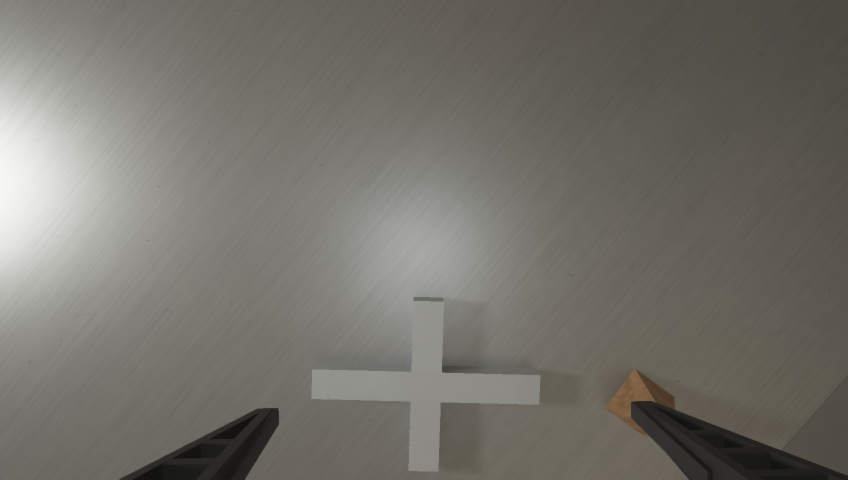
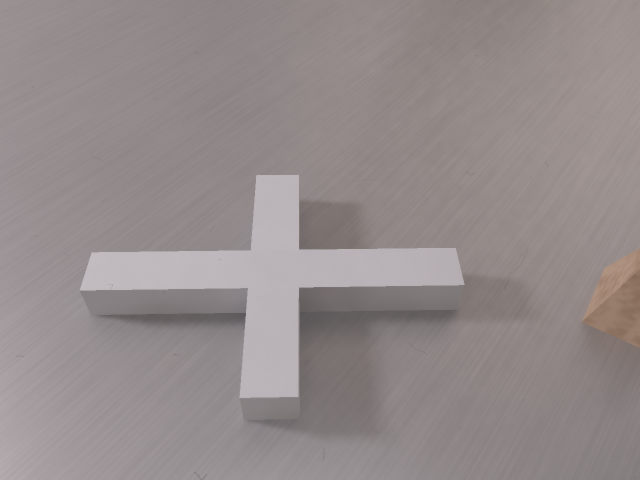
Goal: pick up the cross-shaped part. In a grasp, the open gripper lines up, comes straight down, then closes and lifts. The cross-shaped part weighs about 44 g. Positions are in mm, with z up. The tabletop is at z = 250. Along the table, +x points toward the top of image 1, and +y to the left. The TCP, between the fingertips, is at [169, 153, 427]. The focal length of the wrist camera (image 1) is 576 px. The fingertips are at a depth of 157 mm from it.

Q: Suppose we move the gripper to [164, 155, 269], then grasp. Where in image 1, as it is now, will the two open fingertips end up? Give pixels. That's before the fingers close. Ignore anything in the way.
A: [343, 317] and [518, 315]

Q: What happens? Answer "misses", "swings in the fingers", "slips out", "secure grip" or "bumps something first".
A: misses

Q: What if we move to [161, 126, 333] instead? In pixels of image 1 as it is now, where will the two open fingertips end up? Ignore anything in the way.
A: [392, 353] and [610, 350]

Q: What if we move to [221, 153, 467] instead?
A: [226, 228] and [711, 221]
